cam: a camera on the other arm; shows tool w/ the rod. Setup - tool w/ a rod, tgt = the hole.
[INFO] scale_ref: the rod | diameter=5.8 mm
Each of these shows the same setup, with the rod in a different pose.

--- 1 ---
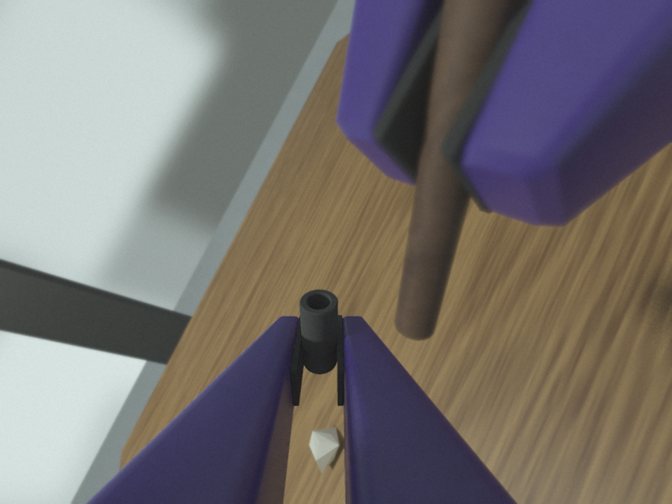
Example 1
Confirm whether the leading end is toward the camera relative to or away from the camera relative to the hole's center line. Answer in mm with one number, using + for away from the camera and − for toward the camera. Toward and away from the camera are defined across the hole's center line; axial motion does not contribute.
-26.2

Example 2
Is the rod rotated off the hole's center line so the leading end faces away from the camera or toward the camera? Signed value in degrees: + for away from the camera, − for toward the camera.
2

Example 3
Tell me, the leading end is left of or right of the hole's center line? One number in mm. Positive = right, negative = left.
18.0
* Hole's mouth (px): (318, 300)
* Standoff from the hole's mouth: 19.5 mm

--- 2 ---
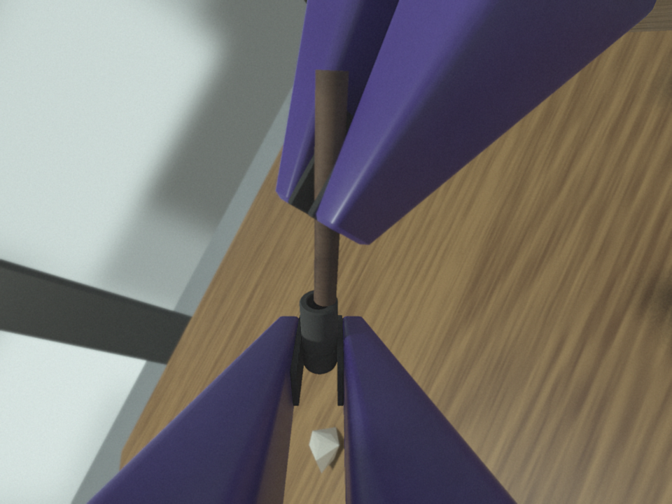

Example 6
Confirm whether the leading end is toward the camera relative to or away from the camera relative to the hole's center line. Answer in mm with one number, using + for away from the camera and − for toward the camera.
0.3

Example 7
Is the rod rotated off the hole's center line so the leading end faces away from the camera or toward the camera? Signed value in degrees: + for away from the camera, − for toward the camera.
-1

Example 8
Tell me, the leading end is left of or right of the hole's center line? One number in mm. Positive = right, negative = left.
1.6
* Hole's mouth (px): (318, 300)
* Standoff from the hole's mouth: 0.3 mm

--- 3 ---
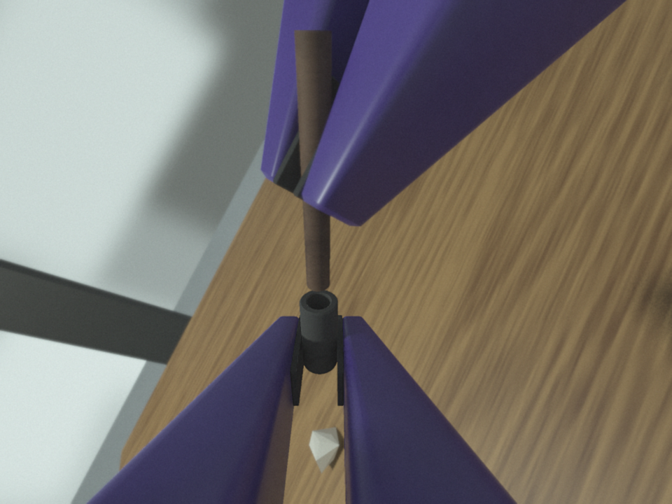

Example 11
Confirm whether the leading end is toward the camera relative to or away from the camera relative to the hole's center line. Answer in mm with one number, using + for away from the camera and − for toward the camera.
-0.1

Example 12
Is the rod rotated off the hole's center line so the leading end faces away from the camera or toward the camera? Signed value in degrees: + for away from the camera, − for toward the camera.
2

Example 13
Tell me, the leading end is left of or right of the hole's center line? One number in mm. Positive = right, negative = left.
0.0
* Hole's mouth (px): (318, 300)
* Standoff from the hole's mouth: 5.5 mm

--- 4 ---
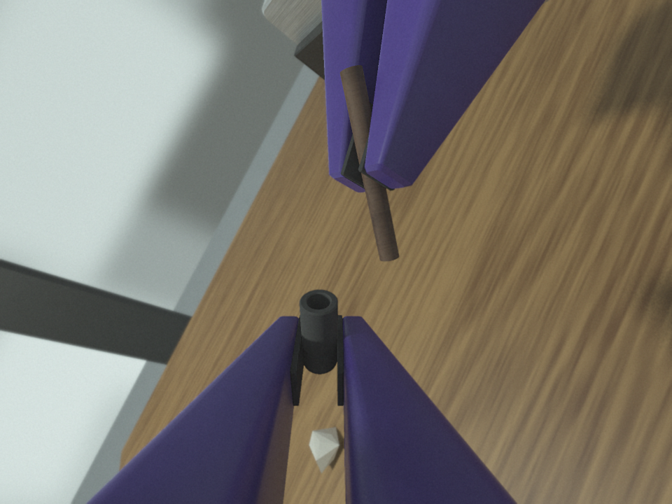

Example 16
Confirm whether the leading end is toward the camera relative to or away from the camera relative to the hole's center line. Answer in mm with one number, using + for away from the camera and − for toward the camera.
17.2

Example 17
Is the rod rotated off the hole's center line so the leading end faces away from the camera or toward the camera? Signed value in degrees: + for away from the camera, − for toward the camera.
-15

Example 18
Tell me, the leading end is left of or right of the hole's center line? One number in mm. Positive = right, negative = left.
18.6
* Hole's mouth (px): (318, 300)
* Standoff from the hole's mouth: 3.2 mm
